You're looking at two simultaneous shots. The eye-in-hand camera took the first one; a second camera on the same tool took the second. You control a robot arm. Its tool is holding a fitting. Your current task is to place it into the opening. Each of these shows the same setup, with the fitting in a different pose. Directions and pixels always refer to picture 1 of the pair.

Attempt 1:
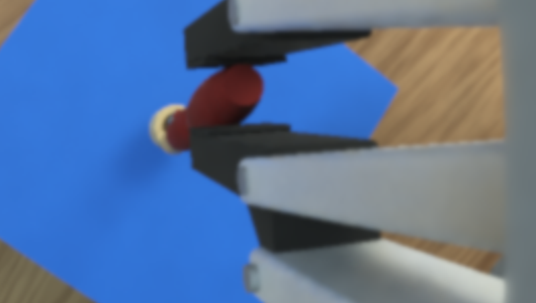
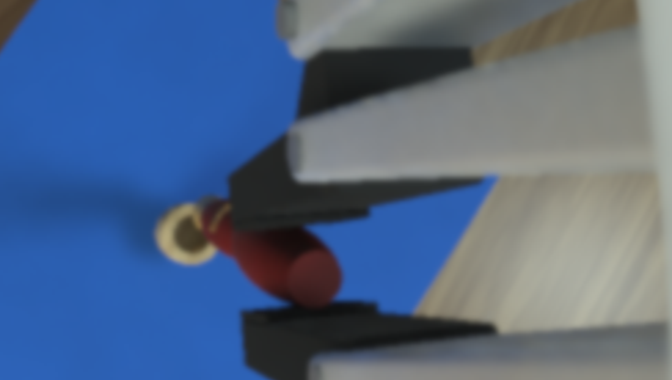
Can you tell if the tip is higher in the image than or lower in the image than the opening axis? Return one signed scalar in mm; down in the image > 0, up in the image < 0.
5.0
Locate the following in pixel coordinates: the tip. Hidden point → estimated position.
[174, 141]

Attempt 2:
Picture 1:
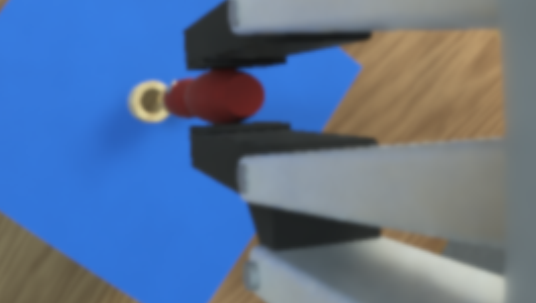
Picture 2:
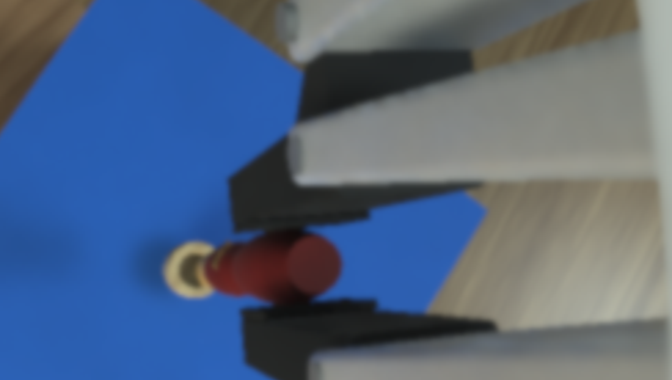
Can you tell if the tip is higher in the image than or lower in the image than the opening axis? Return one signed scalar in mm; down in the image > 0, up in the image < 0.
-0.1
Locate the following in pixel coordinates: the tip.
[171, 99]

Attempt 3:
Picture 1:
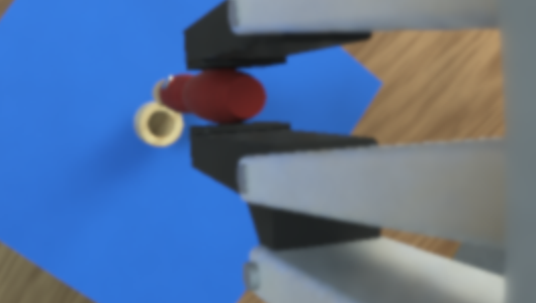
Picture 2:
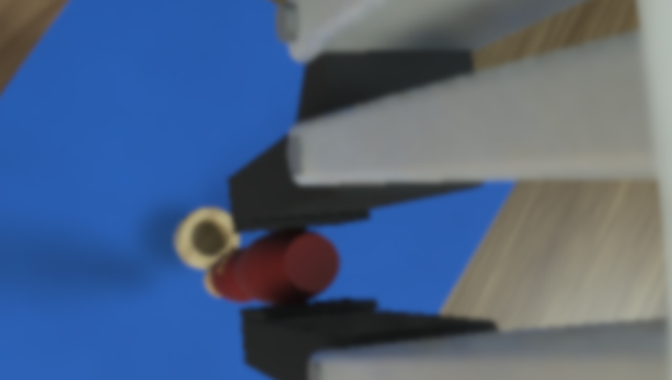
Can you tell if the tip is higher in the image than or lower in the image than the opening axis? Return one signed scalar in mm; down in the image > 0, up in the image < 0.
-10.2
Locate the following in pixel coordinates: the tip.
[165, 93]

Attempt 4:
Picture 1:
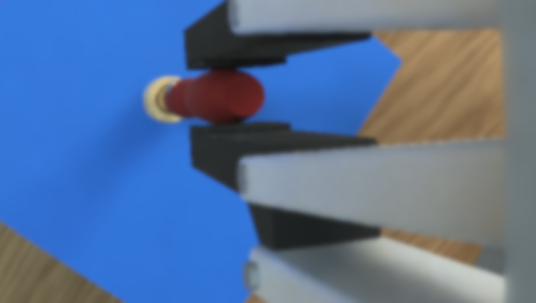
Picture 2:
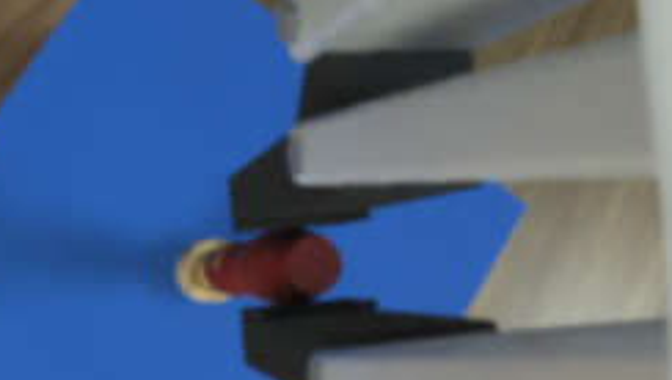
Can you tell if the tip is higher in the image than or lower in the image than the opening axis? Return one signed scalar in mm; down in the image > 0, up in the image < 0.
0.0
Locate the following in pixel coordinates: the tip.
[171, 99]
